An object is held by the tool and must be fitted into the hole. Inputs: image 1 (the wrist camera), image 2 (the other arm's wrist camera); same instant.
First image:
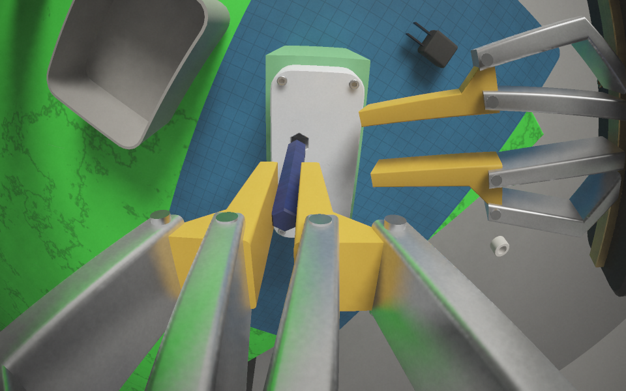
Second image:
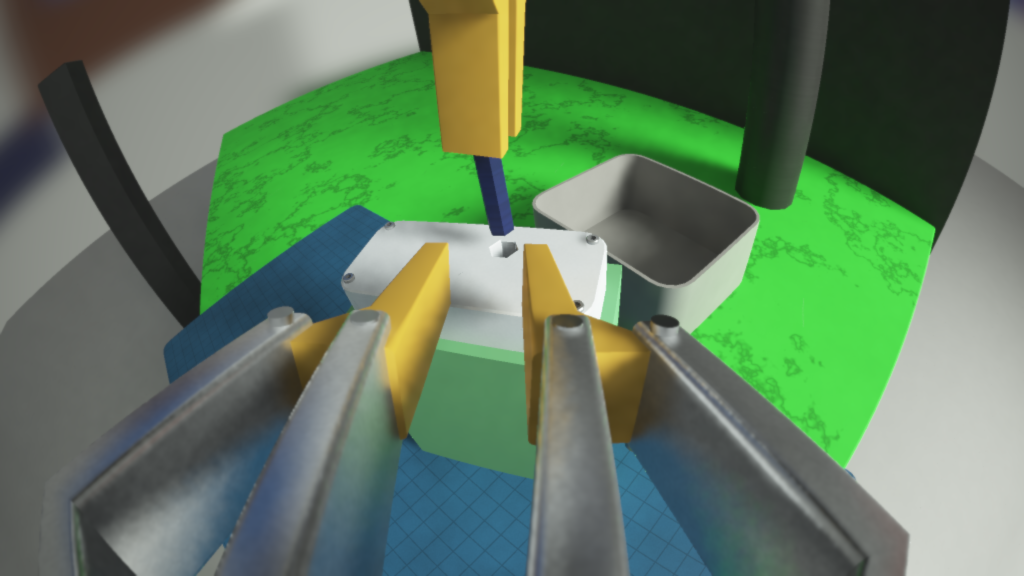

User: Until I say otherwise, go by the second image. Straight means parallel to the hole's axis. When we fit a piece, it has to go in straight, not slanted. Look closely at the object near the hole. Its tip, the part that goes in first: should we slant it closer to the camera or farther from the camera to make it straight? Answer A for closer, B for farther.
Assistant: B
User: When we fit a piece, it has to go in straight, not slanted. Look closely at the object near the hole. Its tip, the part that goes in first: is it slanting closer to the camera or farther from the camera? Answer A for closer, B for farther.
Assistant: A
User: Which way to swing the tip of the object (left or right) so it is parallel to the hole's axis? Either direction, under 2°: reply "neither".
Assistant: neither
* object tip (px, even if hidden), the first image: (297, 148)
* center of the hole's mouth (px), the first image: (299, 143)
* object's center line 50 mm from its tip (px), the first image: (286, 210)
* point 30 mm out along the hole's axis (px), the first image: (296, 170)
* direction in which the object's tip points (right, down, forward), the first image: [0.04, -0.54, 0.84]
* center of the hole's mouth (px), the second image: (503, 248)
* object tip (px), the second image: (501, 230)
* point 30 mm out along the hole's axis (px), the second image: (489, 174)
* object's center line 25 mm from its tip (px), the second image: (488, 165)
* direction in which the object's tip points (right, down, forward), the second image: [0.15, 0.74, 0.66]
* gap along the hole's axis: 7.6 mm
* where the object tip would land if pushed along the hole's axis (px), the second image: (505, 247)
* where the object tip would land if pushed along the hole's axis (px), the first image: (297, 142)
